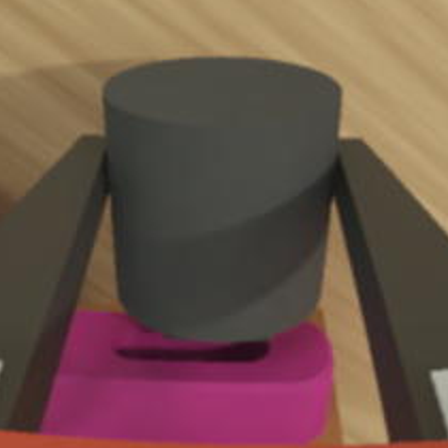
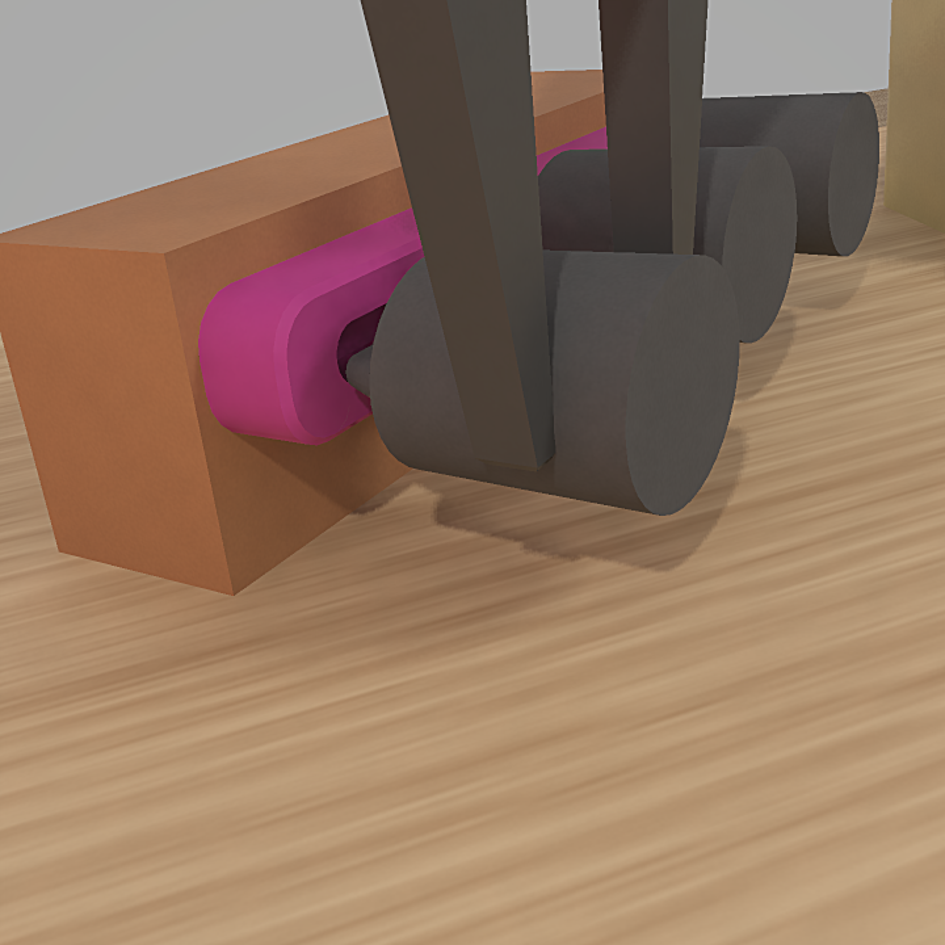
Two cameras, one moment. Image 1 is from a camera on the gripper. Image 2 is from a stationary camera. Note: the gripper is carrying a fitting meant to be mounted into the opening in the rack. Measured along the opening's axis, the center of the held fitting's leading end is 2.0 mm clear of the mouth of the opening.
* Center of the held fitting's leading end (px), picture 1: (217, 333)
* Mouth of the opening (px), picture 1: (190, 345)
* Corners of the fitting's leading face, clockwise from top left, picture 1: (164, 324), (271, 326), (272, 341), (162, 339)
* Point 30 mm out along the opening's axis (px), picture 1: (191, 223)
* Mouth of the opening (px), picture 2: (395, 331)
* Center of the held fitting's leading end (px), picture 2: (387, 353)
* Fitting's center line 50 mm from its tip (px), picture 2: (655, 382)
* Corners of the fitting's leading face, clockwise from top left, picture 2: (344, 360), (422, 317), (425, 346), (349, 391)
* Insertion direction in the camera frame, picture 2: [-0.85, -0.14, 0.51]
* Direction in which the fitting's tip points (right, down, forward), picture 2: [-0.85, -0.14, 0.51]
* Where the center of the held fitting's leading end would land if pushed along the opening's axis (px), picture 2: (377, 352)
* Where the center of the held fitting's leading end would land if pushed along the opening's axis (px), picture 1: (217, 340)

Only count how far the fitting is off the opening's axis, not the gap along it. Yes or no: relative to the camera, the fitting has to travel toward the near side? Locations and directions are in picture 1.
Yes

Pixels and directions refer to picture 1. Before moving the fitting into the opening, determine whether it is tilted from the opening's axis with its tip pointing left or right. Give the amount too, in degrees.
0°
